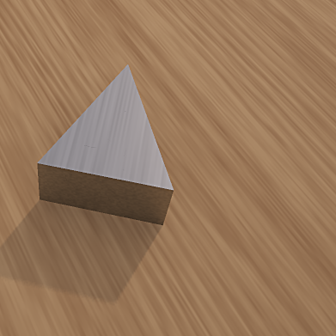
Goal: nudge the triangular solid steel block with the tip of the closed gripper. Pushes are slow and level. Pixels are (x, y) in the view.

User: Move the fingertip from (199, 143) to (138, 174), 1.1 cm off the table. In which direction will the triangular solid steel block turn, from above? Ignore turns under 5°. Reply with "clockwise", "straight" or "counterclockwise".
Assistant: clockwise
